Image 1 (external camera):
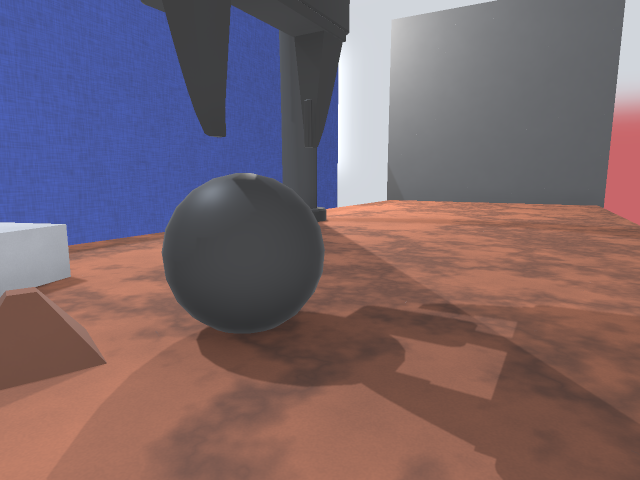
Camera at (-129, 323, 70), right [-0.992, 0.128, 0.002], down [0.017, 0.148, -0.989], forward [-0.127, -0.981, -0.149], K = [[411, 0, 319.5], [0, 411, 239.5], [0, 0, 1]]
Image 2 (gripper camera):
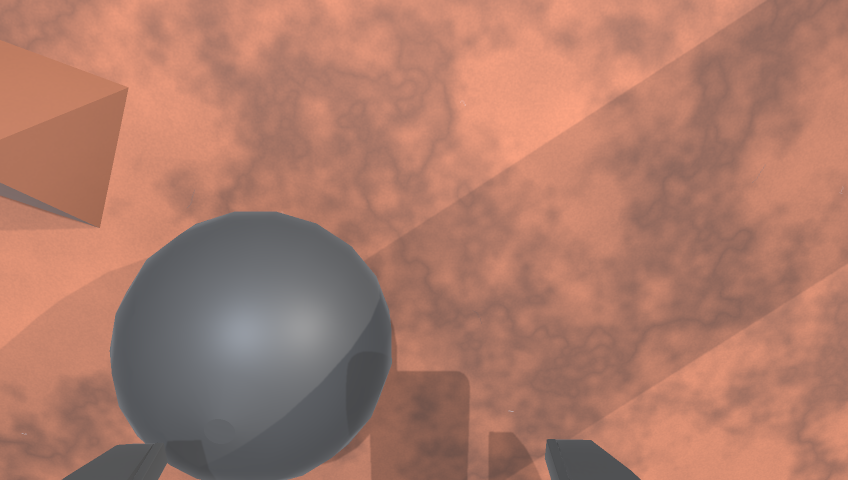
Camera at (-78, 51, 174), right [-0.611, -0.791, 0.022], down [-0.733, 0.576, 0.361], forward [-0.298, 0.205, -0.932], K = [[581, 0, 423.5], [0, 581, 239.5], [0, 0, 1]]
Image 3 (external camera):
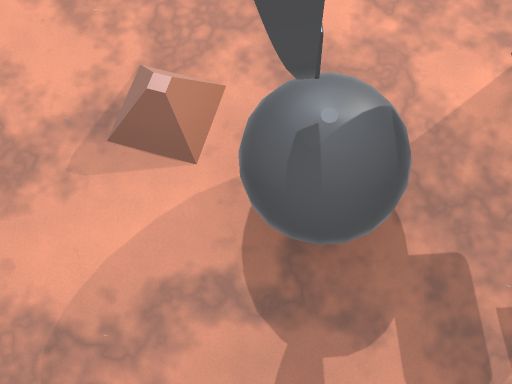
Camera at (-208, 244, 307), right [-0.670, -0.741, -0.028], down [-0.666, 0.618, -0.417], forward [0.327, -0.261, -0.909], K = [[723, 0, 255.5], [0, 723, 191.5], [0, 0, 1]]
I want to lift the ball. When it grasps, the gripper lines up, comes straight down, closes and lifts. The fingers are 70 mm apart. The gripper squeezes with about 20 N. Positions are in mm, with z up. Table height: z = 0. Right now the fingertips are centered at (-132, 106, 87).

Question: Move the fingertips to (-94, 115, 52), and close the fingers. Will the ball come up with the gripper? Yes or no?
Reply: No
